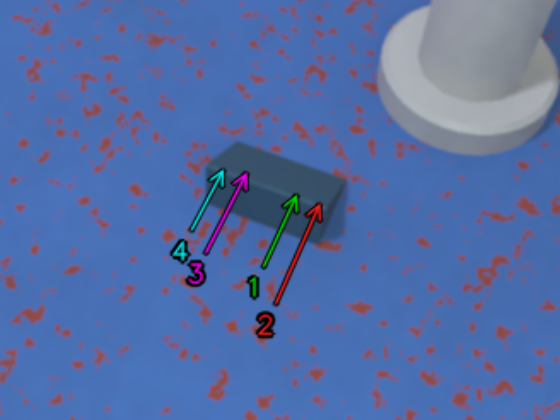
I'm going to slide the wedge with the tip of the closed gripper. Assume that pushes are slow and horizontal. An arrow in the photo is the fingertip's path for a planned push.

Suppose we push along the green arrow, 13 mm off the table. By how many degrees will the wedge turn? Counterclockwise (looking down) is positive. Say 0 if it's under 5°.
26
